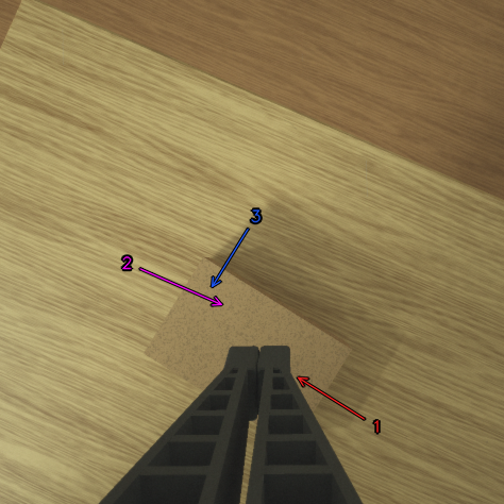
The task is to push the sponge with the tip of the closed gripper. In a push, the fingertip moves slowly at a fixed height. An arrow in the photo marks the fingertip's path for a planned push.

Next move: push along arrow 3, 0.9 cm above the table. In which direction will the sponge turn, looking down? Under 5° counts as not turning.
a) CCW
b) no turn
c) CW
a
